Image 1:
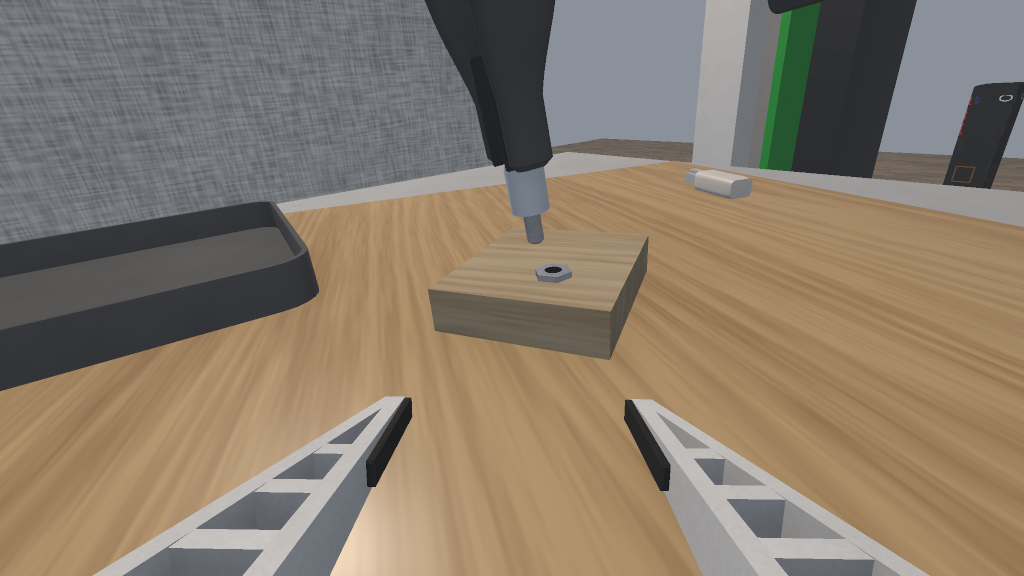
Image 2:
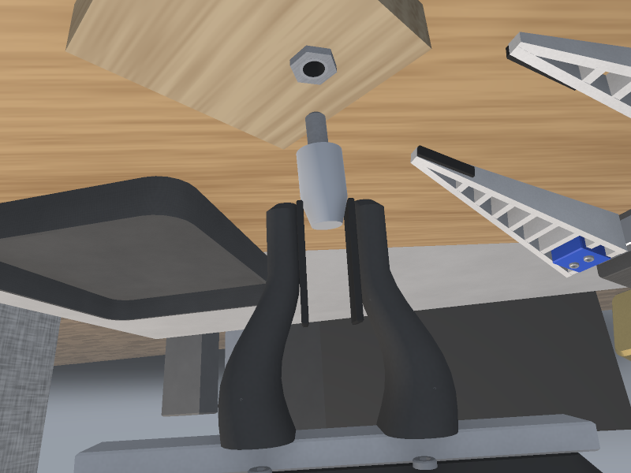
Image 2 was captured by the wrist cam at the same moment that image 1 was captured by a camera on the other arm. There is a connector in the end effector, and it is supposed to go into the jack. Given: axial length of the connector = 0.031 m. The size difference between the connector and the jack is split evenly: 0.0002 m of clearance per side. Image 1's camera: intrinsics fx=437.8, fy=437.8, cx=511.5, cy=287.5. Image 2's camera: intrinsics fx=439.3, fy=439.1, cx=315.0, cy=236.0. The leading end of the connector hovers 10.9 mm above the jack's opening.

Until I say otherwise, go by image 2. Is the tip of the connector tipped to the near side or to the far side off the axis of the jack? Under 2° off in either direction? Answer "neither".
near side

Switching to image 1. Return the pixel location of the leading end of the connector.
[536, 241]

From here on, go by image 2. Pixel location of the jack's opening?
[313, 69]

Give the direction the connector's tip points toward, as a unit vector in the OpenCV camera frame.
[-0.10, -0.96, 0.25]

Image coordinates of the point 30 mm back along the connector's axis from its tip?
[326, 221]

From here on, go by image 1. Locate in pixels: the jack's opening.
[553, 269]

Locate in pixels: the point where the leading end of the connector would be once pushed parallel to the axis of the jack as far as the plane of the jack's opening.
[538, 272]

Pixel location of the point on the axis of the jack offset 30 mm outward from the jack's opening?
[549, 179]

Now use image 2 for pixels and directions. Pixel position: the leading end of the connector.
[314, 115]

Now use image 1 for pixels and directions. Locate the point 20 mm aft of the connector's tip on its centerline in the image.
[525, 181]

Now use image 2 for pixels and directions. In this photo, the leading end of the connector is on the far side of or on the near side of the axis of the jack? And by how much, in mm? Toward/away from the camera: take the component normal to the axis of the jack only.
far side, 5.4 mm

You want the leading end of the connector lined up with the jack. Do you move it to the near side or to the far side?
near side

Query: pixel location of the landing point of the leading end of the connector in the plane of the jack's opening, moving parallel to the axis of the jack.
[312, 83]

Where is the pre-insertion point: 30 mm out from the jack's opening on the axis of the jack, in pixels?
[321, 166]

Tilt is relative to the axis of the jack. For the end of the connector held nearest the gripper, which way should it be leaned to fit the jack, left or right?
left
